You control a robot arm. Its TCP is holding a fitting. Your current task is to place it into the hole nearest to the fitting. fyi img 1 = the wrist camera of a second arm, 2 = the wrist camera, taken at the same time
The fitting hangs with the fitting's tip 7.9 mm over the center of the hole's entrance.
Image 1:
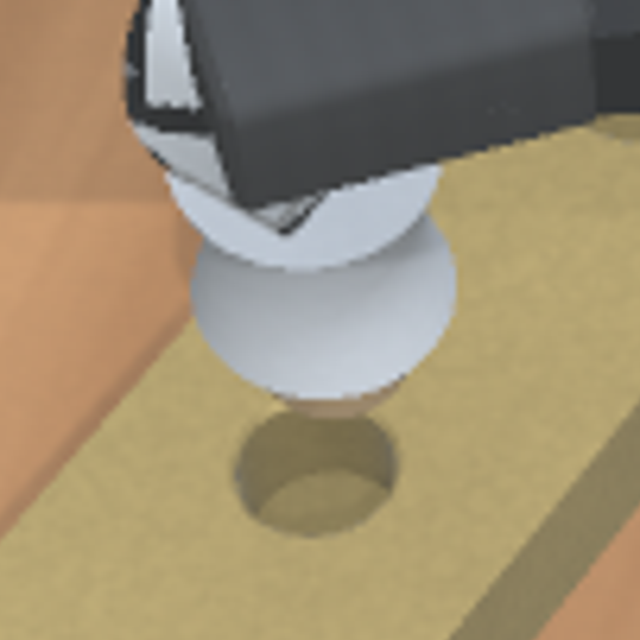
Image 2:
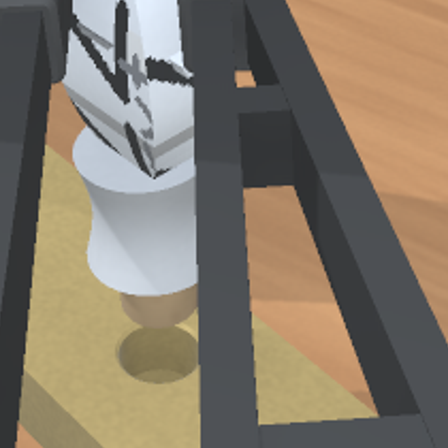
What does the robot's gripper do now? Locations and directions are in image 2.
Tilt the fitting's top 5 degrees right, pivoting on its tip. Move the fitting 2 mm away from the camera. Then guide it straight in.
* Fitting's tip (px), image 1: (334,357)
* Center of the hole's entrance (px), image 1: (315,464)
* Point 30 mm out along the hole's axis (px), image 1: (239,70)
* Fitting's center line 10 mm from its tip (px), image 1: (317,242)
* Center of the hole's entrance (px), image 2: (159,350)
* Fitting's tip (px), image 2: (161,301)
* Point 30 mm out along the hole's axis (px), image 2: (159,84)
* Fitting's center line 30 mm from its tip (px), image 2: (129,19)
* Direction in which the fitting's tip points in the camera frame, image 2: [0.06, 0.85, 0.53]
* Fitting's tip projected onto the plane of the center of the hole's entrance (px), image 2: (161,365)
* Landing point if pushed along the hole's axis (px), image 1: (352,452)

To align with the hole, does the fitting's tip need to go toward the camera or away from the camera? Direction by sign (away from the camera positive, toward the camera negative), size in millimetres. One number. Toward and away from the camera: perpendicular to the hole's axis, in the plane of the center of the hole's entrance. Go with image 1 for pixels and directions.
0

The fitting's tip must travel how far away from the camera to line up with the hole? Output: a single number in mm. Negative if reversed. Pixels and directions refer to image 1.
0
